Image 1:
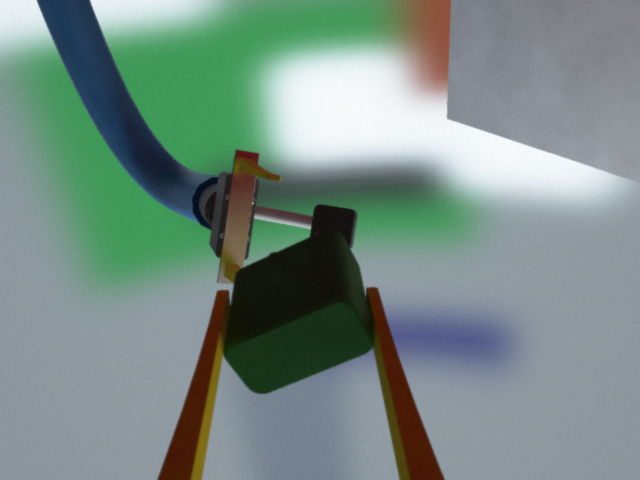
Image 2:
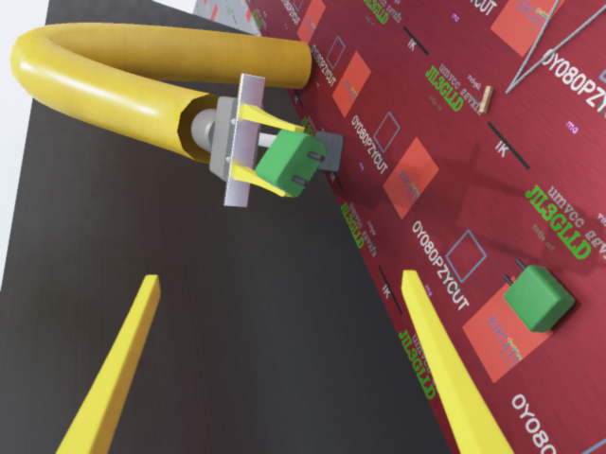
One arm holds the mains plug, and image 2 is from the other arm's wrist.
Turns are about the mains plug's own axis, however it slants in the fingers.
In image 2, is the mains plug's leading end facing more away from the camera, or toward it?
toward

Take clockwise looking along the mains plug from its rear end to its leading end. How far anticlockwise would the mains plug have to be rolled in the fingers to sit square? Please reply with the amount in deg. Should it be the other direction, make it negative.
-27

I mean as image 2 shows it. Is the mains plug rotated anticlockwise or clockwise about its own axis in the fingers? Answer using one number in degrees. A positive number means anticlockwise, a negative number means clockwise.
-27

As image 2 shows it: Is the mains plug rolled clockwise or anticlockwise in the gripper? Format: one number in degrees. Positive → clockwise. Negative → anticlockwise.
27

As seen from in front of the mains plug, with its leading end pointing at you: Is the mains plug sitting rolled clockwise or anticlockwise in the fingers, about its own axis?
clockwise
